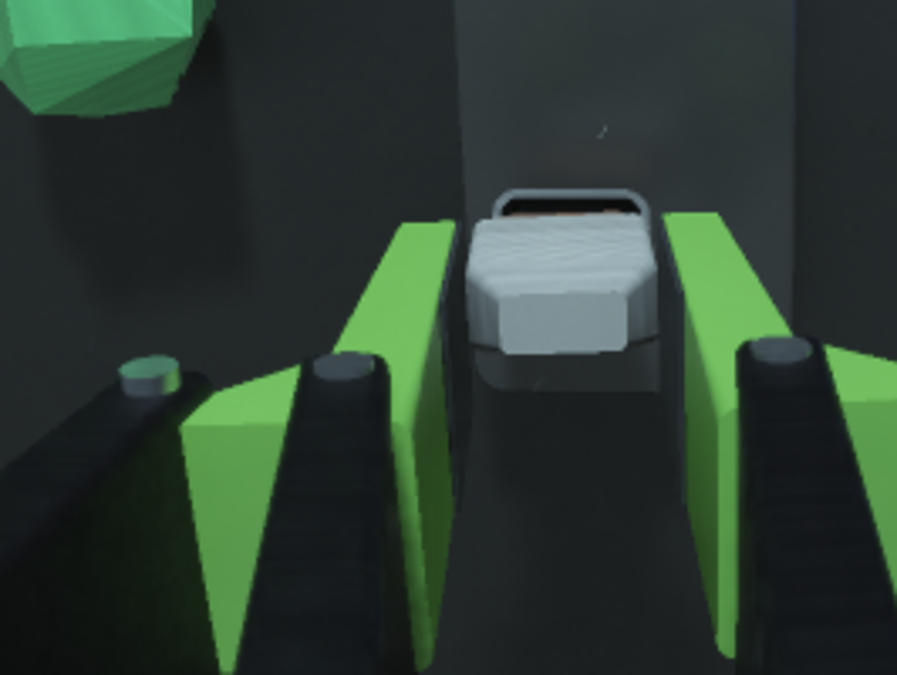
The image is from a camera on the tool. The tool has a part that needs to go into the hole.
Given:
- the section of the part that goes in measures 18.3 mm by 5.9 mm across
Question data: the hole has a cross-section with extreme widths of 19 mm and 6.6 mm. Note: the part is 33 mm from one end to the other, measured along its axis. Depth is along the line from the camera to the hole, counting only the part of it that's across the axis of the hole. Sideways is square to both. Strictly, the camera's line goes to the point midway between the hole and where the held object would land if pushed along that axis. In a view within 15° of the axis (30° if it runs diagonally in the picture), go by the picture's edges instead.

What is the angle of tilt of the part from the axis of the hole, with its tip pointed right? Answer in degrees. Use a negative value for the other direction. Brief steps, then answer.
Tip at (560, 235)
30 mm back along its center line: (562, 313)
If it were straight, that would be at (525, 322)
The difference has a component of 31.3 px right
At about 9.34 px/mm, that's 31.3 / 9.34 = 3.4 mm
Its back end leans asin(3.4 / 30) = 7° that way, so its tip points left
Final answer: -7

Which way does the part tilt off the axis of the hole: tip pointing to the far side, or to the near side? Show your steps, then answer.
Tip at (560, 235)
30 mm back along its center line: (562, 313)
If it were straight, that would be at (525, 322)
The difference has a component of 20.8 px to the near side
At about 8.6 px/mm, that's 20.8 / 8.6 = 2.4 mm
Its back end leans asin(2.4 / 30) = 5° that way, so its tip points to the far side
Final answer: Far side
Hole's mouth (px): (571, 220)
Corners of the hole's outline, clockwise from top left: (500, 197), (641, 197), (642, 244), (502, 243)
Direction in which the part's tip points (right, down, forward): [-0.06, -0.28, 0.96]
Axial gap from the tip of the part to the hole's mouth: 10.2 mm
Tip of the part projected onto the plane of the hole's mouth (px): (570, 211)
